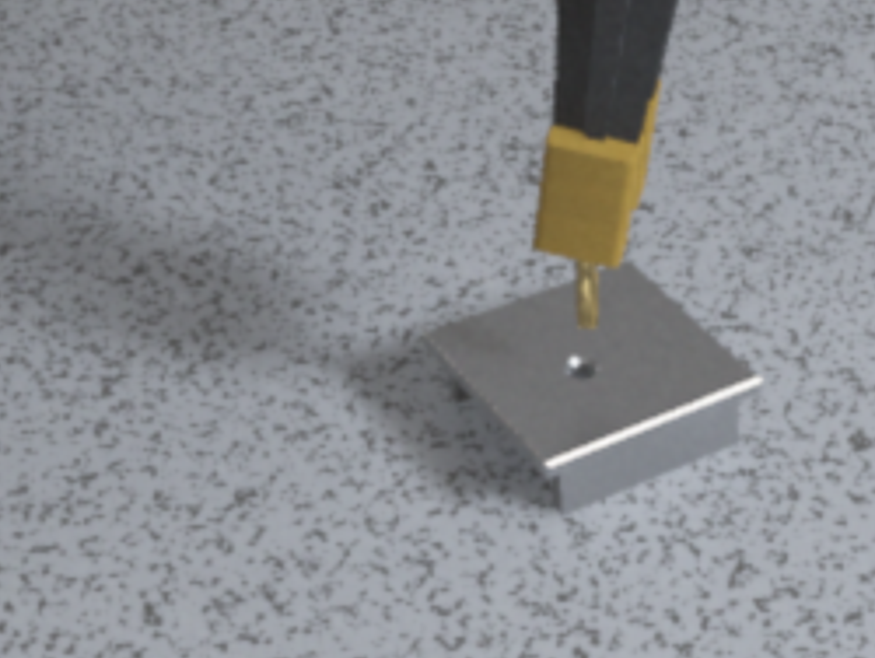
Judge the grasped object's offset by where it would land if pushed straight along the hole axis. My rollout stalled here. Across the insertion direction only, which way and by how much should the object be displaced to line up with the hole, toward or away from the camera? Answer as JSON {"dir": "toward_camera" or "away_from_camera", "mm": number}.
{"dir": "away_from_camera", "mm": 2.8}
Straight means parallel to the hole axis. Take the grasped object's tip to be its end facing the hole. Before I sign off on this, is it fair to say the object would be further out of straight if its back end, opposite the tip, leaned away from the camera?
Yes
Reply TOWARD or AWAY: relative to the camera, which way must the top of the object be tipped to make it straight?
TOWARD
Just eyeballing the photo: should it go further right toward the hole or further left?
It should go further left.
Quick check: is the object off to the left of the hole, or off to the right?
It's off to the right.
